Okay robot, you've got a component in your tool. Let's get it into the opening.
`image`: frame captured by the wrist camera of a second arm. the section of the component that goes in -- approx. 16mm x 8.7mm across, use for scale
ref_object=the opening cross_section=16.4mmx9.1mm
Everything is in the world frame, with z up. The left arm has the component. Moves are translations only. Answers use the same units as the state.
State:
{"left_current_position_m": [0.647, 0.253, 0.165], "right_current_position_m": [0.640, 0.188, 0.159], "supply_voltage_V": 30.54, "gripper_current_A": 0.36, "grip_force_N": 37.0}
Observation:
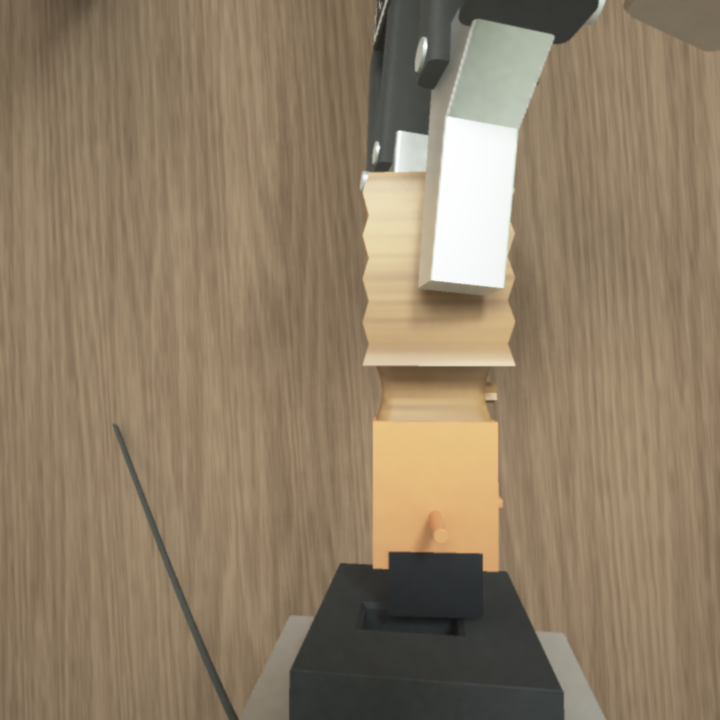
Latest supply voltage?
30.54 V
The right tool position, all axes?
[0.640, 0.188, 0.159]
